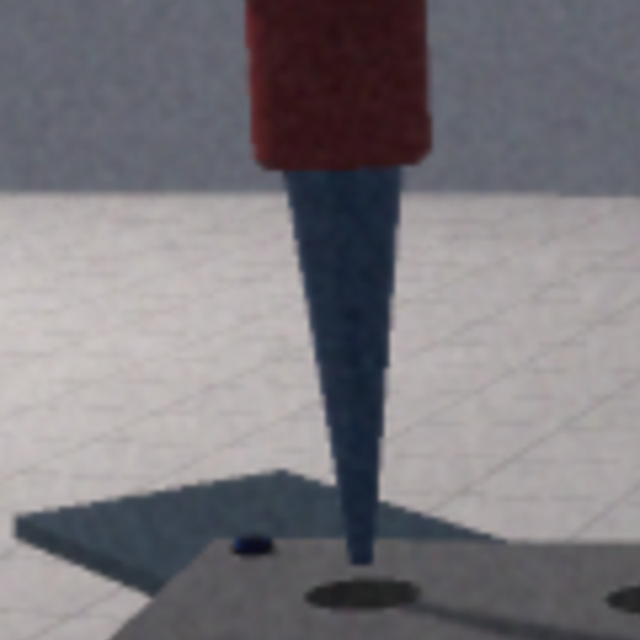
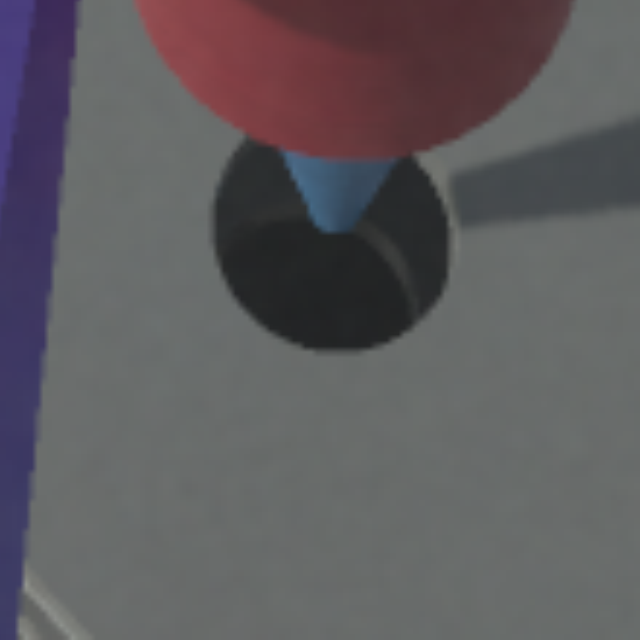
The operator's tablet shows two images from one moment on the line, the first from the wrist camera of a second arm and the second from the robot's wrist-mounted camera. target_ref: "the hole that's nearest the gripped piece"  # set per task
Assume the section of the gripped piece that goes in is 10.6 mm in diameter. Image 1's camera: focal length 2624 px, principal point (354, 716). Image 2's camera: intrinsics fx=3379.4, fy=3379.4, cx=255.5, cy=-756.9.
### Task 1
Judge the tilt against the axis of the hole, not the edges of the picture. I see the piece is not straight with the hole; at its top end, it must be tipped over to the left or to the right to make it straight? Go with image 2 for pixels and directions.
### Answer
It must be tipped to the right.

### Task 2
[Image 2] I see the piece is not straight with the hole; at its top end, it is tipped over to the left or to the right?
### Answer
It is tipped to the left.

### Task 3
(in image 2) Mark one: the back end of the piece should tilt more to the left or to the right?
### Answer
right

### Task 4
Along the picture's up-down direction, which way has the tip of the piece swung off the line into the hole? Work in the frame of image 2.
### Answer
Downward

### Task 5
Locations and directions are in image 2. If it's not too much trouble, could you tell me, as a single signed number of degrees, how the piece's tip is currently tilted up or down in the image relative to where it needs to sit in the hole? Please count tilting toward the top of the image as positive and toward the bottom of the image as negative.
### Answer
-2°
